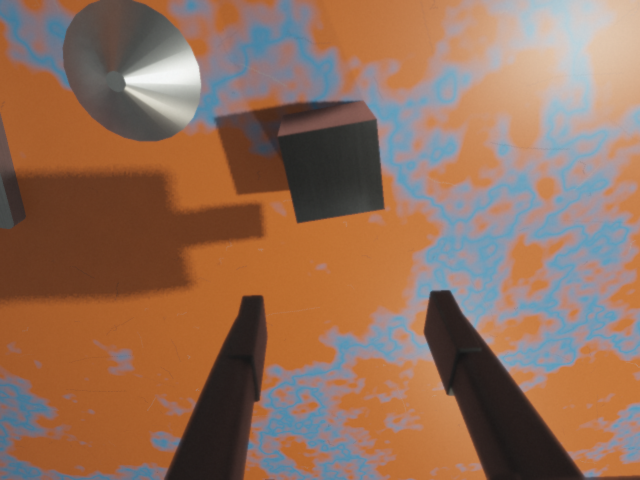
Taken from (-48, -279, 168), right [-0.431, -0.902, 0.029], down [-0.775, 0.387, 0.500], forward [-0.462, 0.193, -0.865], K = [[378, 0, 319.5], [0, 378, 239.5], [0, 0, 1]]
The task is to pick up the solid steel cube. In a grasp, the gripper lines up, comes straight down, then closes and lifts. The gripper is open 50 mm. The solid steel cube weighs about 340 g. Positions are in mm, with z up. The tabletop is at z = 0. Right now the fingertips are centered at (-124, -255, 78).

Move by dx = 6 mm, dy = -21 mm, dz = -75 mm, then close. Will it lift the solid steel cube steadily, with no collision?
No

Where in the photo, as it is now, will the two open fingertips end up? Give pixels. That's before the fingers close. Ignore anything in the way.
(315, 182) and (422, 180)

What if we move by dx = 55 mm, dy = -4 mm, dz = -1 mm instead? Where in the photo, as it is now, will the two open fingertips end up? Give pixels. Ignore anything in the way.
(168, 152) and (373, 148)

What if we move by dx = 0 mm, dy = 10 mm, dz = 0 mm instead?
(237, 327) and (394, 323)

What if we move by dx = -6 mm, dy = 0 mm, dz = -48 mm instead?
(283, 251) and (400, 248)

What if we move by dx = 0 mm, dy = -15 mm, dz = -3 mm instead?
(310, 291) and (470, 287)

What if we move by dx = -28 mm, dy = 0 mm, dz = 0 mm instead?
(306, 372) and (450, 368)

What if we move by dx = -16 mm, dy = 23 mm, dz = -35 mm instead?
(243, 305) and (361, 302)

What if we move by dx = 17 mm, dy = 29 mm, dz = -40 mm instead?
(189, 244) and (316, 241)
